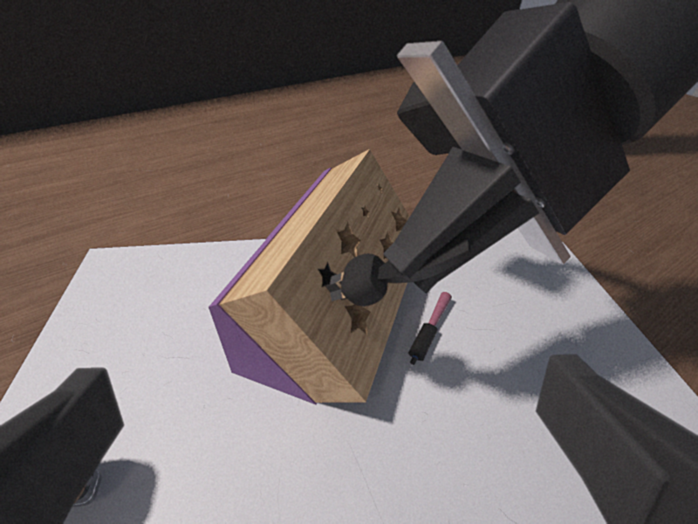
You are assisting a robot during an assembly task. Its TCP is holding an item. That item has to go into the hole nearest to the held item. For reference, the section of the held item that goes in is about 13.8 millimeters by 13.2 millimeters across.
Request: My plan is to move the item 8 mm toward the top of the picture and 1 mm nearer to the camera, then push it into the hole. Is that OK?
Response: No. Swing the item's tail end 3° toward the bottom of the picture, pivoting on its leading end. Turn it 13° clockwise, as seen from its tail end. Then make that move, and slide it straight in.
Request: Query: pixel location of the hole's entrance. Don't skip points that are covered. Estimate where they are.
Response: [327, 276]
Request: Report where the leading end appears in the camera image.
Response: [334, 290]
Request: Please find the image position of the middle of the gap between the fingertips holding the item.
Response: [404, 274]
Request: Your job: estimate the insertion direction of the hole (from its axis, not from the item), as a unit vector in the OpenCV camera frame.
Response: [-0.77, 0.23, 0.60]
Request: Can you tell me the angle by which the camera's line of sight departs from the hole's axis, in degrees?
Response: 50°
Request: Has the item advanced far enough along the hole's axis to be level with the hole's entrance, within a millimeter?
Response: yes
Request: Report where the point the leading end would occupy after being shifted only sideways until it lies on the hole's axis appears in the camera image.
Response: [328, 276]
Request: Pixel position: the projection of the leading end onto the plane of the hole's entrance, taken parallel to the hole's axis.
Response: [333, 290]
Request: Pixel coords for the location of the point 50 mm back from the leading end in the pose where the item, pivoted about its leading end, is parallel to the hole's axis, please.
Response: [417, 268]
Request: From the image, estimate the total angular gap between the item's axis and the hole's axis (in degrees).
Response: 4°
